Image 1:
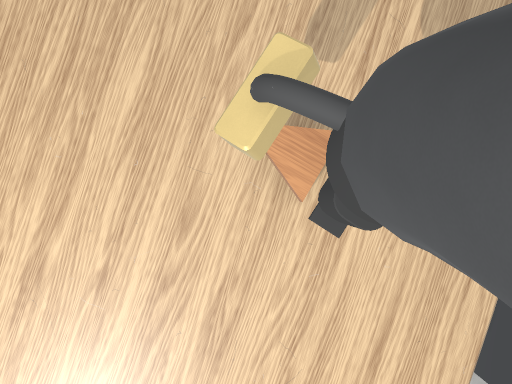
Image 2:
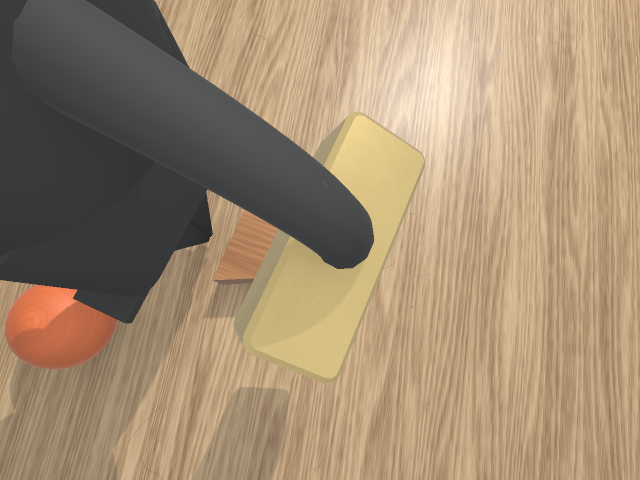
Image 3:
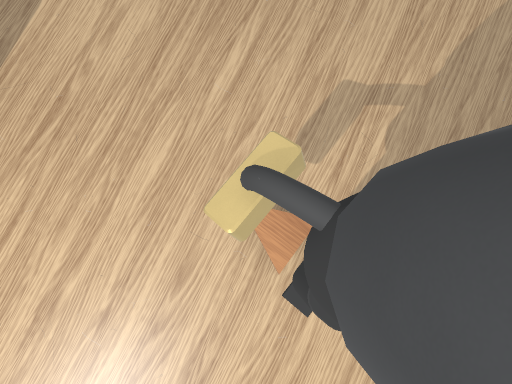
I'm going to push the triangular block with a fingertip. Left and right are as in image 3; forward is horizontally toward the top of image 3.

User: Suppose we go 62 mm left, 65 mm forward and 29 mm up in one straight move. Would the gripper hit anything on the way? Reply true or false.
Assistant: true
